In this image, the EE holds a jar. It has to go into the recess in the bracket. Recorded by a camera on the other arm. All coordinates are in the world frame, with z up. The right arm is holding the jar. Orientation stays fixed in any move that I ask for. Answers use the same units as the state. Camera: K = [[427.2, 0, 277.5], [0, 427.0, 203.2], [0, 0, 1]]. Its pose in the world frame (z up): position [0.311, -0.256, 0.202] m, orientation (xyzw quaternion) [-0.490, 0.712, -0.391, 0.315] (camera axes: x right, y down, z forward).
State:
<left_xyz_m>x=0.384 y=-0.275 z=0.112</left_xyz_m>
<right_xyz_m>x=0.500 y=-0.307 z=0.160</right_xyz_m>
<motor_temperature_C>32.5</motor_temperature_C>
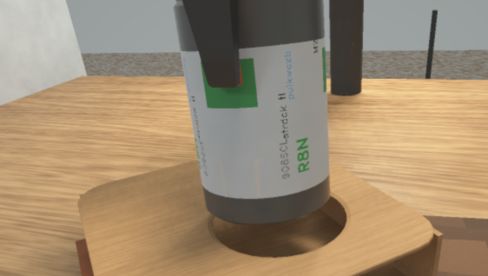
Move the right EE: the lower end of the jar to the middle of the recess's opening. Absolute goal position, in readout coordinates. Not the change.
x=0.498 y=-0.311 z=0.151
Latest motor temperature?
32.5 C
